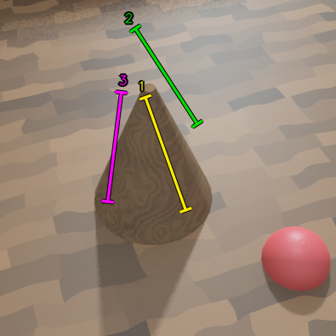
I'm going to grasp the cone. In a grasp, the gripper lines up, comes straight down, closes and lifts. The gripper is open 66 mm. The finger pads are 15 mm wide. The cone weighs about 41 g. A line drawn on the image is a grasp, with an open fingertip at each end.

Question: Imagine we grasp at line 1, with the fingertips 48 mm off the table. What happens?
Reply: It's held firmly, and lifts cleanly.
